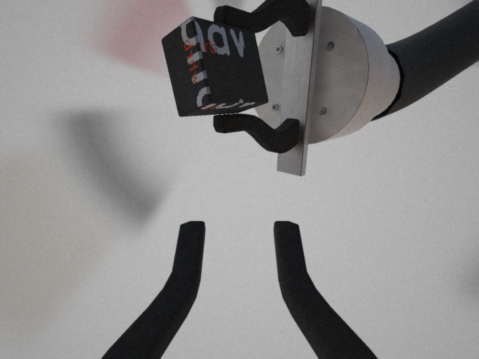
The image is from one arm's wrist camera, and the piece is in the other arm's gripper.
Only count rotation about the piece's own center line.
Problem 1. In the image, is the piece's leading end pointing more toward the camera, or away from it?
Toward
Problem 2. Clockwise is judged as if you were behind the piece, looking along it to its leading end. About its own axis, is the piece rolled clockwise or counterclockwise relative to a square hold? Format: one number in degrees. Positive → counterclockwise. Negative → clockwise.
-18
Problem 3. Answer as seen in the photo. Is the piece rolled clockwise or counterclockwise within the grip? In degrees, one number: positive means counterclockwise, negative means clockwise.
+18
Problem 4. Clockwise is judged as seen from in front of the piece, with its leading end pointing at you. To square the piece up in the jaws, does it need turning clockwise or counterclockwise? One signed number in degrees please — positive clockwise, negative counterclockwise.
+18
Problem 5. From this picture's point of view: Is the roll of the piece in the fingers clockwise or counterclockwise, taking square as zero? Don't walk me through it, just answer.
Counterclockwise
